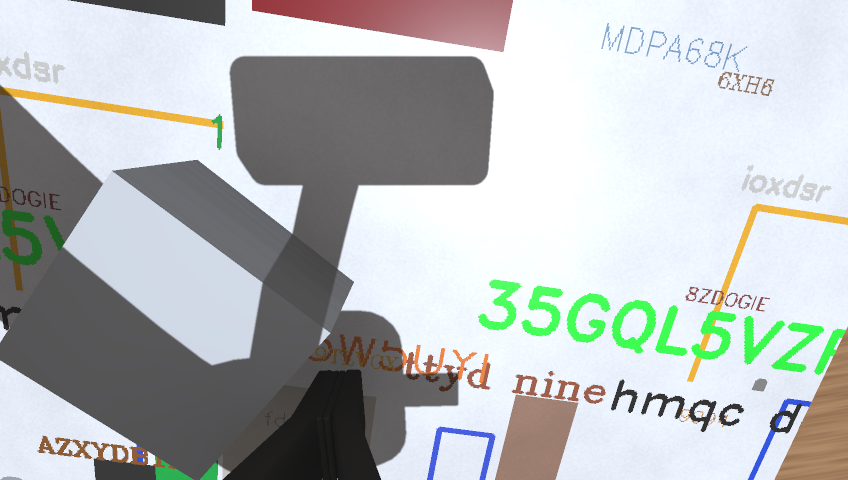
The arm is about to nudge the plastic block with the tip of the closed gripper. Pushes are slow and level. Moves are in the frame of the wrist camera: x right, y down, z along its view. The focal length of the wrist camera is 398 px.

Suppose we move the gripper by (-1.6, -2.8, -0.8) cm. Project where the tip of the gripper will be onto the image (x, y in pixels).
(278, 307)

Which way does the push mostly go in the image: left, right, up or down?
up

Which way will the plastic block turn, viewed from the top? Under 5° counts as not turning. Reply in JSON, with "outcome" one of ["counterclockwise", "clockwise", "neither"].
{"outcome": "counterclockwise"}

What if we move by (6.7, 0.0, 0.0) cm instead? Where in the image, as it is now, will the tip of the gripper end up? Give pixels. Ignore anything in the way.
(572, 399)

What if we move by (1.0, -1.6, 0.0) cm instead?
(377, 344)

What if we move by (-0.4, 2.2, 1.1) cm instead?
(337, 456)
